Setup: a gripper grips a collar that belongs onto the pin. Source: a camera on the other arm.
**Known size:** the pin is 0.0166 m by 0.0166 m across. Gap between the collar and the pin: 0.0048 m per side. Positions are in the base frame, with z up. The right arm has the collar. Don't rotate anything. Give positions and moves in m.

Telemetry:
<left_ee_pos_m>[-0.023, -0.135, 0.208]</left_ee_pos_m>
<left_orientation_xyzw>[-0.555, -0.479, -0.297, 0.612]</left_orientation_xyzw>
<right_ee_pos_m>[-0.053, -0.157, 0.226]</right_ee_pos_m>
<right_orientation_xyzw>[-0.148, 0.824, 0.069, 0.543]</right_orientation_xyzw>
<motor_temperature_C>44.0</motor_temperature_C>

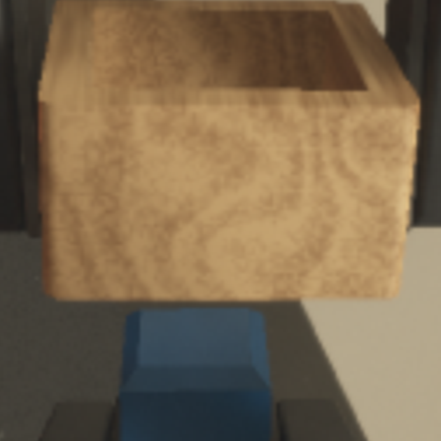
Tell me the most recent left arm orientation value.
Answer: [-0.555, -0.479, -0.297, 0.612]
